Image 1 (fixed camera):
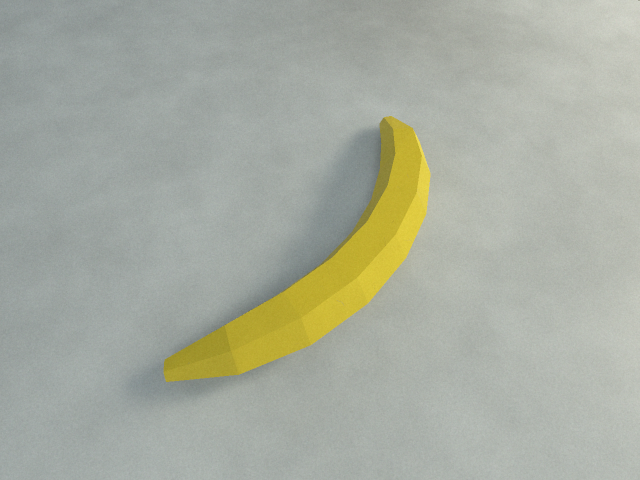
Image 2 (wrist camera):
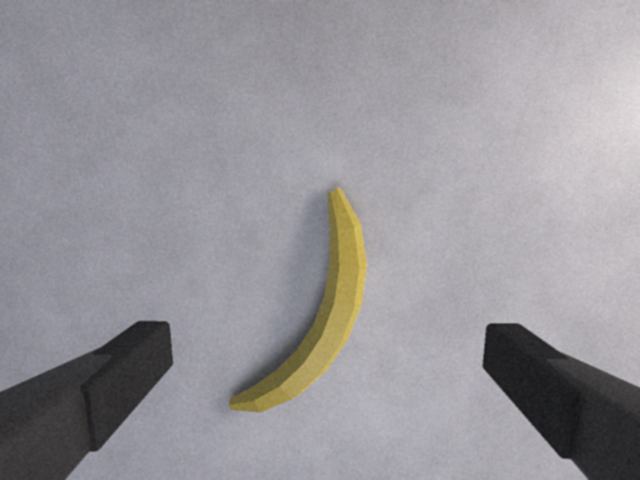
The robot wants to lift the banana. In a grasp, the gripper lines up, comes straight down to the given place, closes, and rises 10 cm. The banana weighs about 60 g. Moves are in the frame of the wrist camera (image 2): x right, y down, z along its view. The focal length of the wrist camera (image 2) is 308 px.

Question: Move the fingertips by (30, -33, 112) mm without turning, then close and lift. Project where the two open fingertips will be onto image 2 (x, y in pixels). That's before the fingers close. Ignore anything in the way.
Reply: (298, 238) and (439, 238)

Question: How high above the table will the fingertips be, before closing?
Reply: 6 mm

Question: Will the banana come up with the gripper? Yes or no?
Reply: Yes

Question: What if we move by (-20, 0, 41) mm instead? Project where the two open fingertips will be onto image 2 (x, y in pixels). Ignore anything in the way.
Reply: (171, 311) and (385, 313)

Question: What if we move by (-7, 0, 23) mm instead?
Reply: (182, 322) and (430, 324)

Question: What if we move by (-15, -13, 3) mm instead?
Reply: (128, 297) and (427, 299)

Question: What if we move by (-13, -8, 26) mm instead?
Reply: (170, 300) and (412, 301)
